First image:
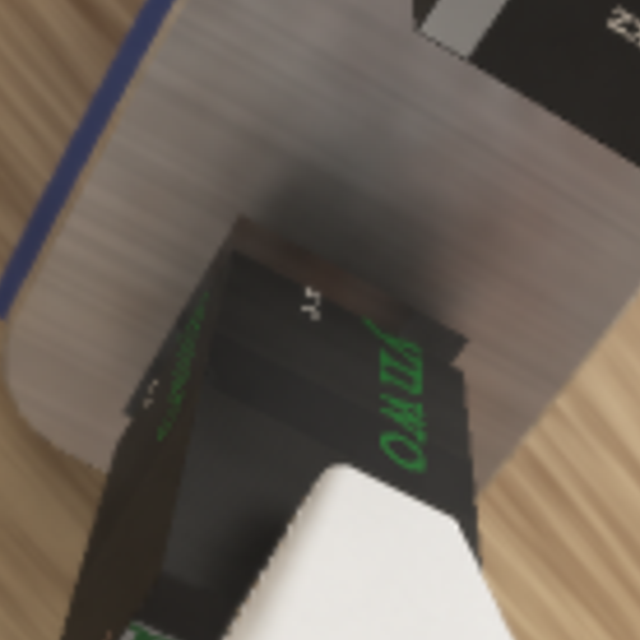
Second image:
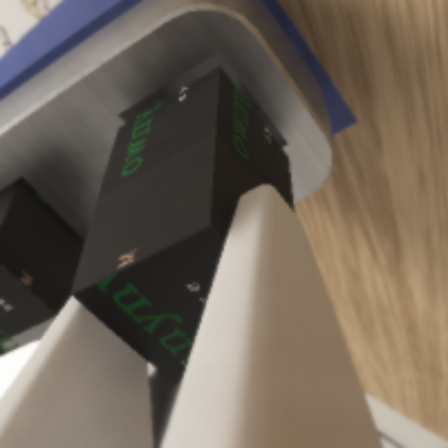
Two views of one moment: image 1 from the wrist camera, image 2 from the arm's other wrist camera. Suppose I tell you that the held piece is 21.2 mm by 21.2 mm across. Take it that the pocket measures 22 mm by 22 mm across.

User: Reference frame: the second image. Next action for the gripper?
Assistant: It's lined up and straight, so push it straight in.
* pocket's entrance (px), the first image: (291, 376)
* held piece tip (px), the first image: (285, 407)
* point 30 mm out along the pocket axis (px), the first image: (265, 601)
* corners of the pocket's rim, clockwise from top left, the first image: (240, 214), (470, 339), (337, 520), (121, 413)
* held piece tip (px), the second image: (204, 142)
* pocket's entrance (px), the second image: (203, 129)
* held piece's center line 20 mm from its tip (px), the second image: (197, 214)
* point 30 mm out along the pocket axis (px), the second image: (193, 240)
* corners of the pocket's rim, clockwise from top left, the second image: (117, 114), (219, 51), (288, 144), (190, 197)
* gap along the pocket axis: 5 mm
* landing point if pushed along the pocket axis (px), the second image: (205, 128)
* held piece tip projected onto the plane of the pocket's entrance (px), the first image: (289, 379)
